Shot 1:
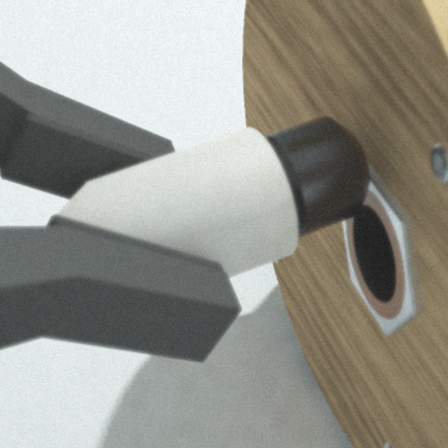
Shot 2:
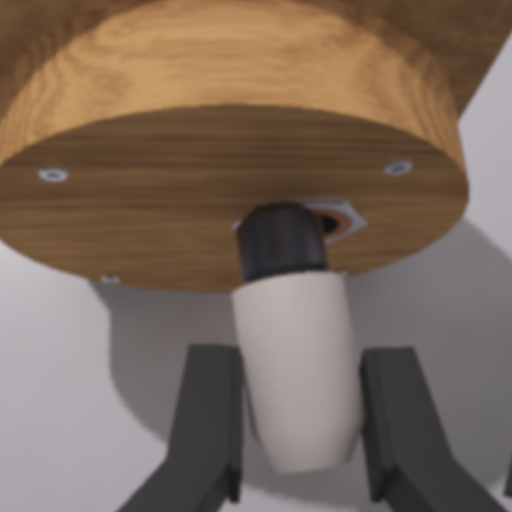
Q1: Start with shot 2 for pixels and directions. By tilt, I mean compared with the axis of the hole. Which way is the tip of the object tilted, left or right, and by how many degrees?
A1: Left, 6 degrees

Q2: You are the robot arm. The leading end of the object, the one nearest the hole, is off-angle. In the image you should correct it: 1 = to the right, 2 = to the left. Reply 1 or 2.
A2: 1

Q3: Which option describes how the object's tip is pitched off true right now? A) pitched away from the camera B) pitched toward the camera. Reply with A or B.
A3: B

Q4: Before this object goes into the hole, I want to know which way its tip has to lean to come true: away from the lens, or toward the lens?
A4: Away from the lens

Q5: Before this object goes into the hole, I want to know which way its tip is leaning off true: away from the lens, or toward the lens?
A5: Toward the lens

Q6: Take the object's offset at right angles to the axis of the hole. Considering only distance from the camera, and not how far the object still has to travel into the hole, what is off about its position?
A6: It is too close to the camera

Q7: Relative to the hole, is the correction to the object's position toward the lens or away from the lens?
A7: Away from the lens

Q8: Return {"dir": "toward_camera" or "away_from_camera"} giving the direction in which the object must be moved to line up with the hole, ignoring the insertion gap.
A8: {"dir": "away_from_camera"}

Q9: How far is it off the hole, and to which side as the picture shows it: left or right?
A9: 4.5 mm to the left
